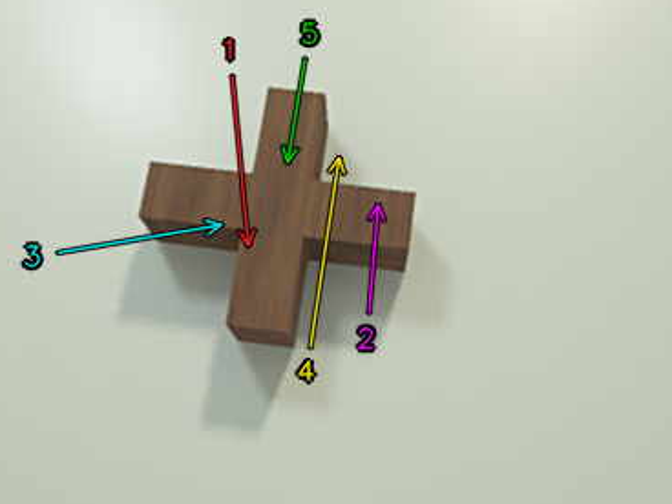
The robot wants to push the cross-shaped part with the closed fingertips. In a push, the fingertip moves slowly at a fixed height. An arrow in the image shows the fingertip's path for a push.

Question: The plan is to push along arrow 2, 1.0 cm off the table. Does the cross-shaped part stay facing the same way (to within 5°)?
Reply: No
